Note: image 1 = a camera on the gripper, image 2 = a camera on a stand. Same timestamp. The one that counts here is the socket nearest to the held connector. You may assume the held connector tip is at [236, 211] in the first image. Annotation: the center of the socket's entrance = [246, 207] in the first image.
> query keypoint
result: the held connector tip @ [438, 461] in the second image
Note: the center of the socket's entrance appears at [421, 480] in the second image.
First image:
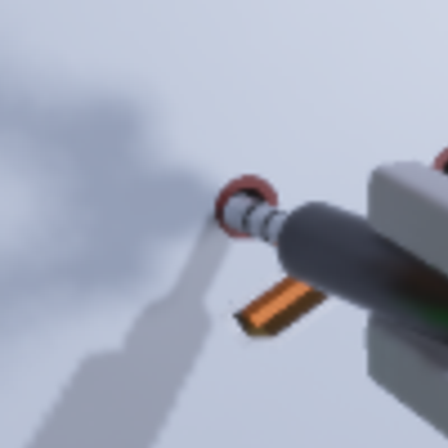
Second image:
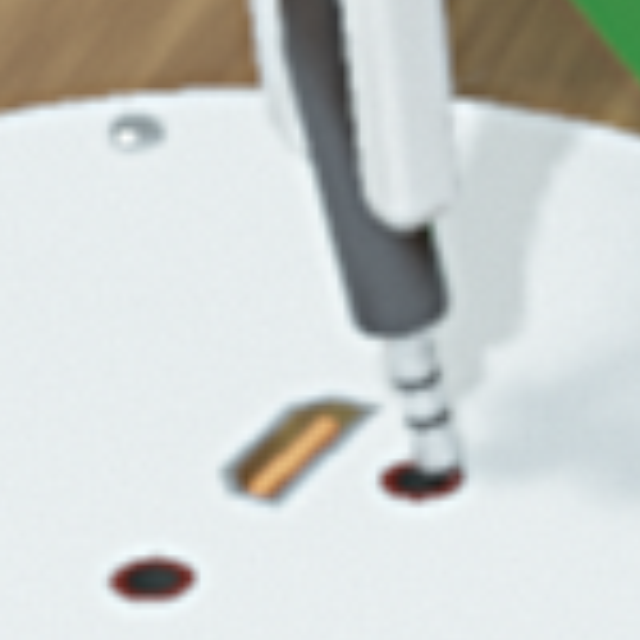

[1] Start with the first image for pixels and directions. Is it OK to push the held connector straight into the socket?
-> Not yet. Swing the held connector's rear end 11 degrees left, pivoting on its tip. Shift the held connector 1.5 mm right. Then guide it straight in.
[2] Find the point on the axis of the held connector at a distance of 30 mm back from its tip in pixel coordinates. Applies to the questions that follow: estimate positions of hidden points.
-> [413, 281]
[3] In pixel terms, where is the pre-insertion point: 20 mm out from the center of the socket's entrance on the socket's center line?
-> [322, 256]
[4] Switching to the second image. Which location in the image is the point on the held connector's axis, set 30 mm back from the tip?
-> [354, 124]
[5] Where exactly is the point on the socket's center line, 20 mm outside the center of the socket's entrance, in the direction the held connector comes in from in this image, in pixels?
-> [410, 242]
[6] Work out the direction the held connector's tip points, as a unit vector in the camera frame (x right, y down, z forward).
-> [0.17, 0.70, 0.69]
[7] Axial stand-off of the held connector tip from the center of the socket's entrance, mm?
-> 1.2 mm
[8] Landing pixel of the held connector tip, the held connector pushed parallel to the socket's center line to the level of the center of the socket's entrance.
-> [438, 474]
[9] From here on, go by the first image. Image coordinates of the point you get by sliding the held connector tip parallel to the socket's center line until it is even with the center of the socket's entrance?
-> [232, 208]
